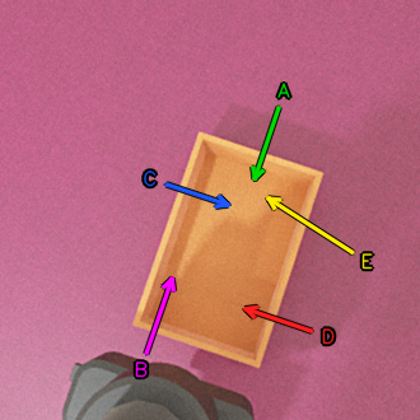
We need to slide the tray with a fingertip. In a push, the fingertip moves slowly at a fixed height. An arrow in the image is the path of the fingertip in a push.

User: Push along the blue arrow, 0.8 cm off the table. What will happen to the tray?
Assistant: It slides, and turns clockwise by about 25° (seen from above).
